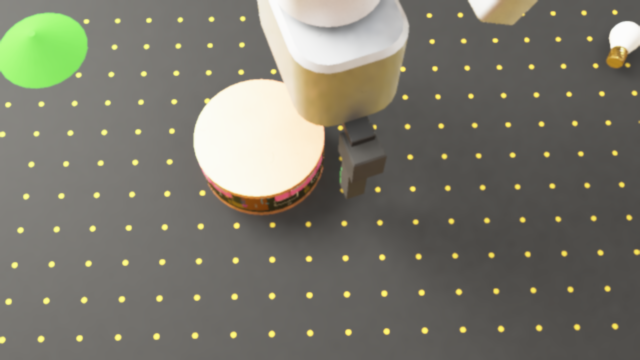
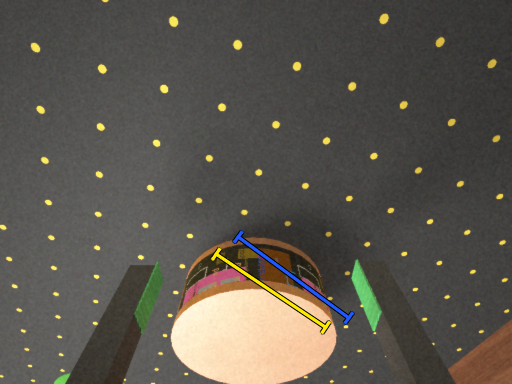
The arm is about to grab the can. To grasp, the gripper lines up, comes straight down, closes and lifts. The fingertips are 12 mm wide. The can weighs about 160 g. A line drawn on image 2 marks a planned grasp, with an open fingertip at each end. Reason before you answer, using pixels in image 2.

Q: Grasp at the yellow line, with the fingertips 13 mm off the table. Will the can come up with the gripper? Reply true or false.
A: Open fingertips: [216, 254] and [325, 327]
Way in: clear.
The fingers overlap it by 22 mm from their tips.
Width at the pads: 81 mm
Once gripped, the pads press on it about 20° from head-on.
Weight: about 160 g
Center of mass: [253, 314], 18 mm horizontally from the middle of where it's gripped
The pads can hold that.
Answer: true
